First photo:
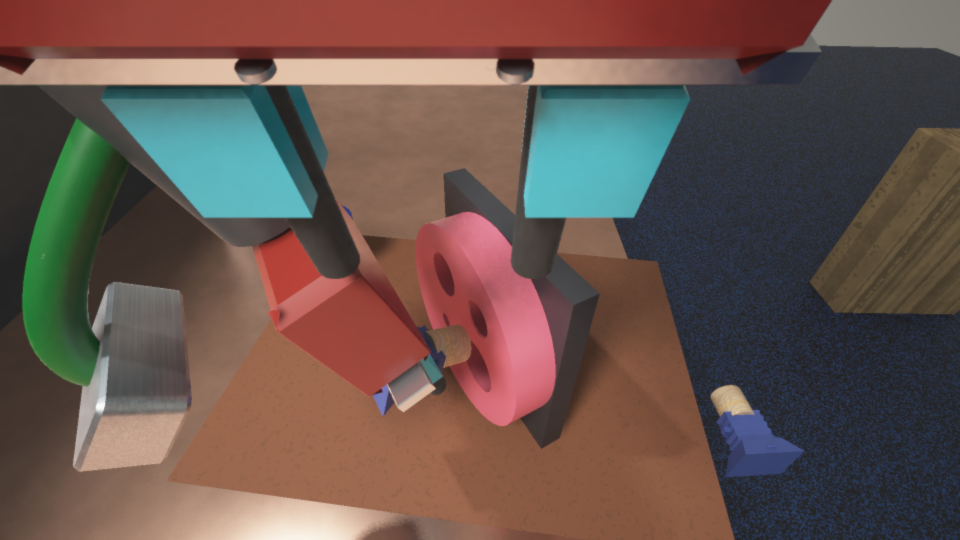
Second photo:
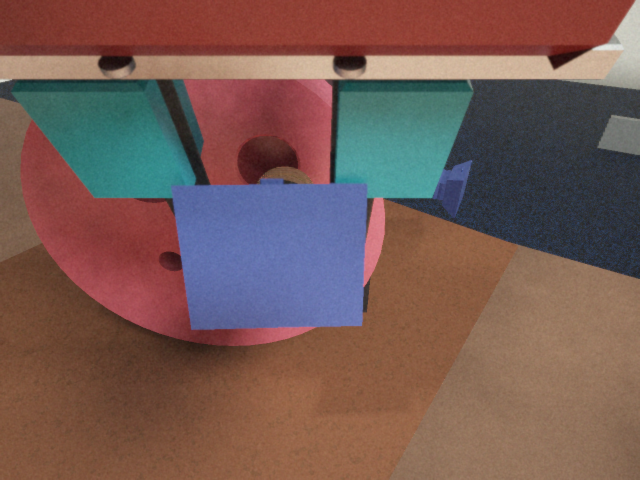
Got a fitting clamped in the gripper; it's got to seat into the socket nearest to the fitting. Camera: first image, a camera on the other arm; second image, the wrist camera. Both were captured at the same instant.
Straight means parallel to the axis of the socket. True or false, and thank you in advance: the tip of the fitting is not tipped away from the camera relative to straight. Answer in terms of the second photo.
False

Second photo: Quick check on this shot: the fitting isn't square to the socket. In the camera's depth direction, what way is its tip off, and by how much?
Away from the camera, 16°

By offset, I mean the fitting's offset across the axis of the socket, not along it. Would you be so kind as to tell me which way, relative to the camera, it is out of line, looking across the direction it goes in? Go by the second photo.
Away from the camera

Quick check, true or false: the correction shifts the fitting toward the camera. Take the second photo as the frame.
True

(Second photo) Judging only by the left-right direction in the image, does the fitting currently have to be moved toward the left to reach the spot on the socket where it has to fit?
Yes

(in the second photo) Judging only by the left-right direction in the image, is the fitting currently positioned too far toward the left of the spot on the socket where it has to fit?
No
